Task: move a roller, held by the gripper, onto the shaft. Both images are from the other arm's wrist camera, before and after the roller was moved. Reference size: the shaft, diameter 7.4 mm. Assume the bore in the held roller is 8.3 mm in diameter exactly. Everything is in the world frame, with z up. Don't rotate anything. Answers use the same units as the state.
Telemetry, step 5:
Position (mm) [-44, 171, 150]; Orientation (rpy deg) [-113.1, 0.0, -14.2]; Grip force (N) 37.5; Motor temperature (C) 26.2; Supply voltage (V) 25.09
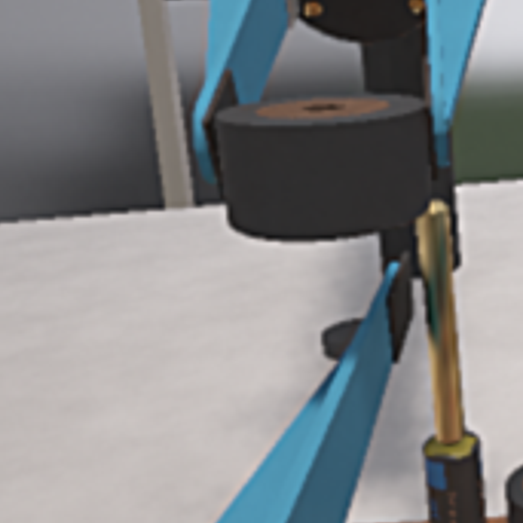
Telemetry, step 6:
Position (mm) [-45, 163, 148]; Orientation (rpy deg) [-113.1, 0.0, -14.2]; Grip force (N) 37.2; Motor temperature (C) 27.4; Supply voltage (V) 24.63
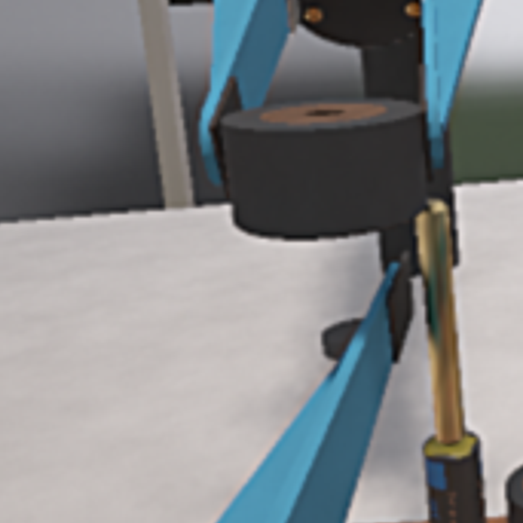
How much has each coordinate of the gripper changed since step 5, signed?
[-1, -8, -2]
